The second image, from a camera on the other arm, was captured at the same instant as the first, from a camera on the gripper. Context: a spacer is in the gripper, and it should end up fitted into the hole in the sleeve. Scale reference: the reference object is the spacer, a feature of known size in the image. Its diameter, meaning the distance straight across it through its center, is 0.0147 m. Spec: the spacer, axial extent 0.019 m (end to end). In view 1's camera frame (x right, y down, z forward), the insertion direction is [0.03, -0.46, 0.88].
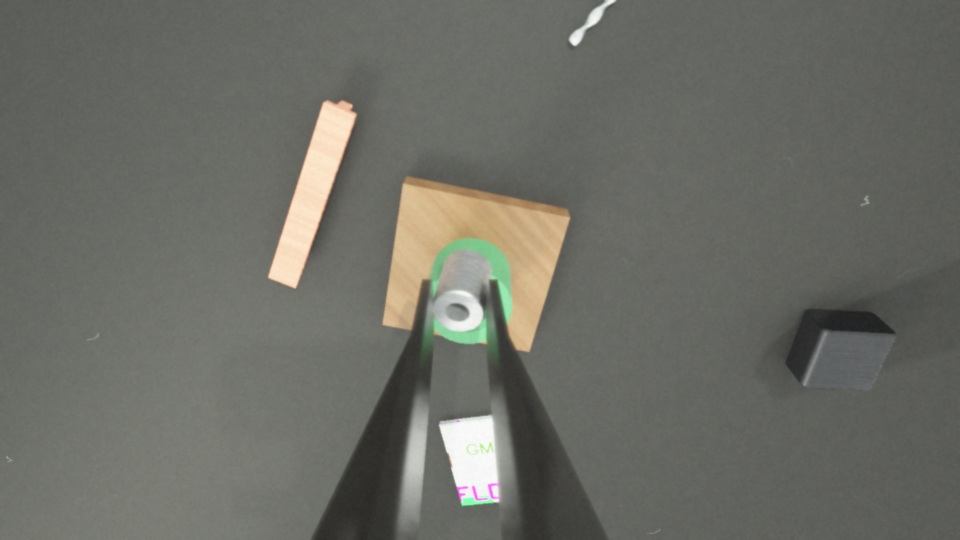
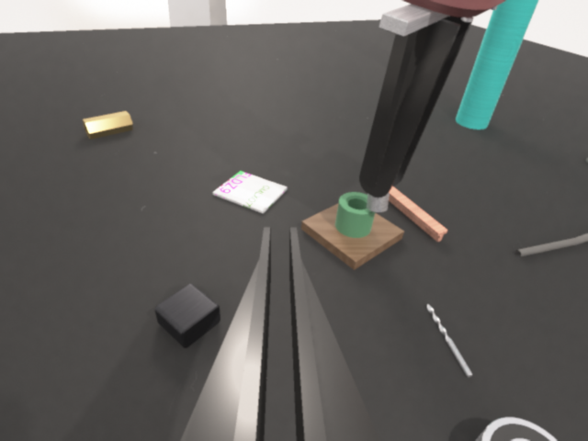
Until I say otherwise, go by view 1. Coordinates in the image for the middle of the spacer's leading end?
[467, 269]
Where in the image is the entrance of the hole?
[468, 307]
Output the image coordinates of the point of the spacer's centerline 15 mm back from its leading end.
[460, 302]
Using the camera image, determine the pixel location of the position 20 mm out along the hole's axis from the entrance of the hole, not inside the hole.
[464, 344]
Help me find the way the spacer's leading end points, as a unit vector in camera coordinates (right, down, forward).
[0.12, -0.61, 0.78]
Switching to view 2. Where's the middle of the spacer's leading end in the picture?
[376, 207]
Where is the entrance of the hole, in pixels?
[358, 202]
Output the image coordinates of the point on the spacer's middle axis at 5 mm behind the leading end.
[377, 201]
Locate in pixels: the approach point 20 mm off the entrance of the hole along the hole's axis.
[362, 179]
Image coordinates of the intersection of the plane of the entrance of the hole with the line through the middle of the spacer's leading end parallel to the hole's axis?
[376, 210]
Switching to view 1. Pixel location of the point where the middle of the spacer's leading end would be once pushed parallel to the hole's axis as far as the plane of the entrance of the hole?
[468, 265]
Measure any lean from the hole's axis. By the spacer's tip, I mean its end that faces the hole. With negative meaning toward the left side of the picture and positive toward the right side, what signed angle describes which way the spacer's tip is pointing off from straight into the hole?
+4.7°
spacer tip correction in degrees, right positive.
-4.7
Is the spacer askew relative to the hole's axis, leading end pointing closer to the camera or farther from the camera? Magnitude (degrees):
closer, 10.6°
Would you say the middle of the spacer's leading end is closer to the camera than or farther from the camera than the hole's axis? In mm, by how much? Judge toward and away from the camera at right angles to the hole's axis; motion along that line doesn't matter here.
closer, 15.2 mm
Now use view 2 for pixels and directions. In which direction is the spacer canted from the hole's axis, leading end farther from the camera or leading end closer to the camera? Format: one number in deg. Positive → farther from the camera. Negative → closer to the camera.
-9.1
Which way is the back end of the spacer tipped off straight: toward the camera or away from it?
The back end is tipped away from the camera.
